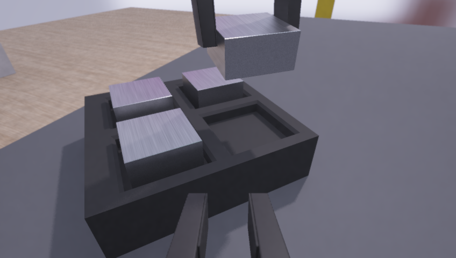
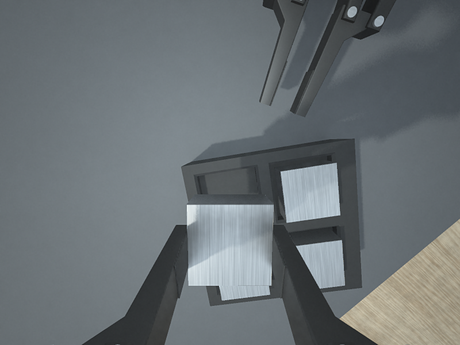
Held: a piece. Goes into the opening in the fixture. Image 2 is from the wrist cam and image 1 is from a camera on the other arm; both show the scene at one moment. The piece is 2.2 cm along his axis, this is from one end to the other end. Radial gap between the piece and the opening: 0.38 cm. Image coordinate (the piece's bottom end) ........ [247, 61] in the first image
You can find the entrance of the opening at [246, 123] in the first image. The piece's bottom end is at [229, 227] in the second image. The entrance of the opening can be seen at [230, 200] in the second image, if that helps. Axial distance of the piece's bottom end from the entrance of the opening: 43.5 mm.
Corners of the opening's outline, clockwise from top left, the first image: [201, 115], [256, 101], [295, 131], [231, 153]
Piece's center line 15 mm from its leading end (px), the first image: [248, 35]
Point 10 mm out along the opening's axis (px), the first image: [247, 110]
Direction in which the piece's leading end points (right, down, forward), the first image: [0.01, 0.79, 0.62]
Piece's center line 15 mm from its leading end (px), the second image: [230, 239]
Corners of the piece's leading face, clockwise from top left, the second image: [194, 194], [264, 194], [263, 260], [196, 260]
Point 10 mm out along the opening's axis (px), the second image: [230, 204]
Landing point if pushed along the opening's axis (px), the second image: [231, 203]
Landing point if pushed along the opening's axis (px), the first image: [244, 121]

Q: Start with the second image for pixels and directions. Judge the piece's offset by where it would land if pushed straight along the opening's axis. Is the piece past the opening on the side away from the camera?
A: Yes

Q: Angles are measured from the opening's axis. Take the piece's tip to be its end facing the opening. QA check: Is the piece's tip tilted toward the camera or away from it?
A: The tip is tilted 4° away from the camera.

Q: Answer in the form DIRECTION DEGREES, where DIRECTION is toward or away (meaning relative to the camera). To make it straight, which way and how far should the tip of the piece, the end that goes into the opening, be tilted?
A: toward 4

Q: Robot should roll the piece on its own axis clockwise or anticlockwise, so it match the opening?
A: anticlockwise

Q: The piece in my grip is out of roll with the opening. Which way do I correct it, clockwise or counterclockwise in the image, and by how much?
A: Counterclockwise, by 9°.

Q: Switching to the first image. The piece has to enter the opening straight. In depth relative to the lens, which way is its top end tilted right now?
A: Toward the lens

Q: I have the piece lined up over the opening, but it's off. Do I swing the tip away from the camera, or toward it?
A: Toward the camera.
